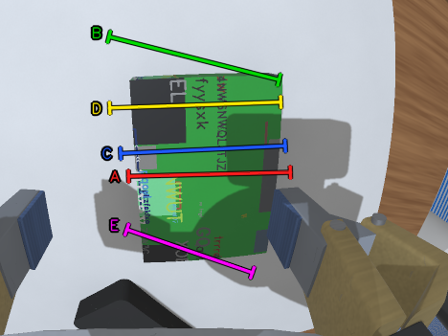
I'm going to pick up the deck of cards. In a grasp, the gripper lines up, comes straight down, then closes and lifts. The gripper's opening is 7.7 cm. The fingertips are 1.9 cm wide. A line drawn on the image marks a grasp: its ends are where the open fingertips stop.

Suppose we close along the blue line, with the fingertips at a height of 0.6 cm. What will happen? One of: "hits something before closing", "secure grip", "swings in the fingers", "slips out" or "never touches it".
secure grip
